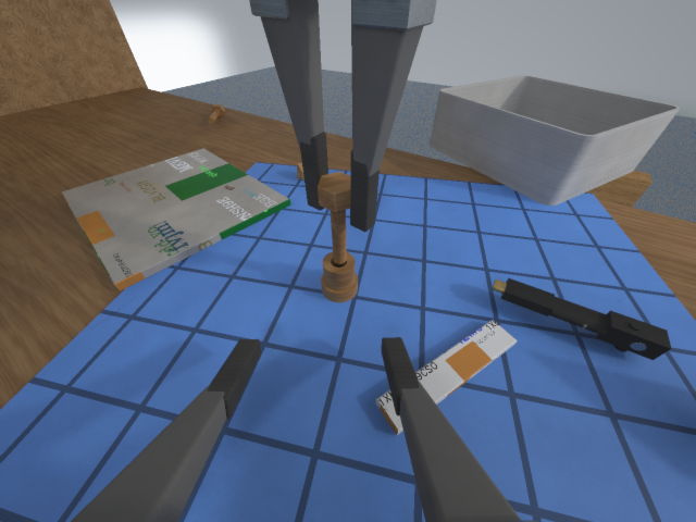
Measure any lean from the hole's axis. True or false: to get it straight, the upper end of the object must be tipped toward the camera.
False
